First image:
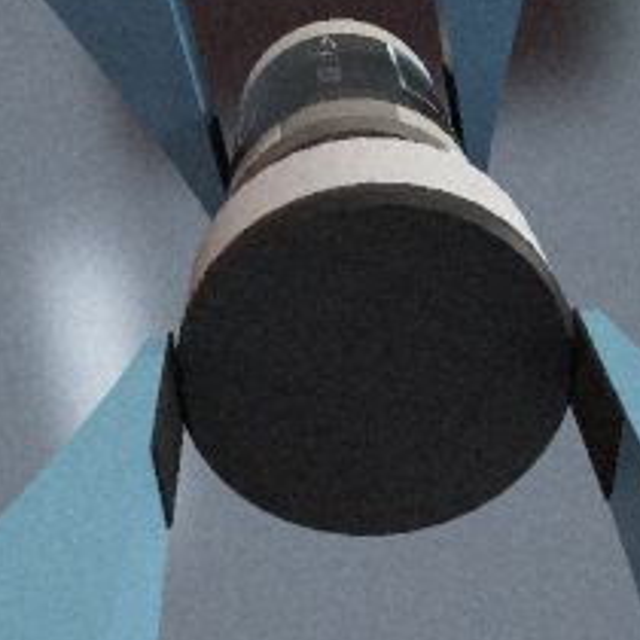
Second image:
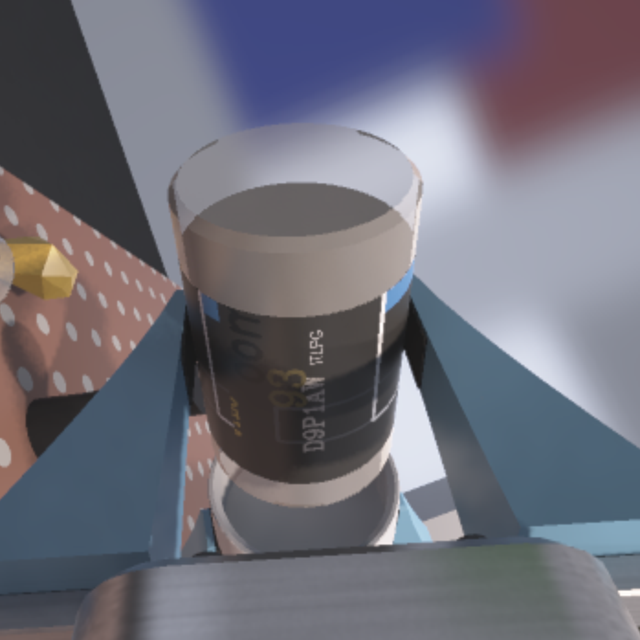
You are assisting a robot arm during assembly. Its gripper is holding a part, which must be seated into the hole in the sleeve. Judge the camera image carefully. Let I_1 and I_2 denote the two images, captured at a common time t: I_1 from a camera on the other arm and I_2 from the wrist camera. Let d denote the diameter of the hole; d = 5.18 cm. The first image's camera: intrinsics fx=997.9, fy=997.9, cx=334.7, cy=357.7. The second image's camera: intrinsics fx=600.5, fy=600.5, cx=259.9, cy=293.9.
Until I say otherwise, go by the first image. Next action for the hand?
It's lined up and straight, so push it straight in.
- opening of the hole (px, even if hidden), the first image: (366, 309)
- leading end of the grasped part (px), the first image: (357, 252)
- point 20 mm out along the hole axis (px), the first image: (359, 258)
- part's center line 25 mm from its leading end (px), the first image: (350, 202)
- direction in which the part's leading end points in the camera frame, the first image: [0.04, 0.51, -0.86]
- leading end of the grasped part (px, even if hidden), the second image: (300, 430)
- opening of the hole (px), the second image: (302, 477)
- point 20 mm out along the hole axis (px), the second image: (301, 437)
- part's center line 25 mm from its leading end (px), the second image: (298, 369)
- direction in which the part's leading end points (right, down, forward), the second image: [0.06, 0.77, 0.63]
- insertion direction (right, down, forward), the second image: [0.06, 0.77, 0.63]
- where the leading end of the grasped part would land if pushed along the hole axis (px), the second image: (301, 477)
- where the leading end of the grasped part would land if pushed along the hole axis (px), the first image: (365, 309)
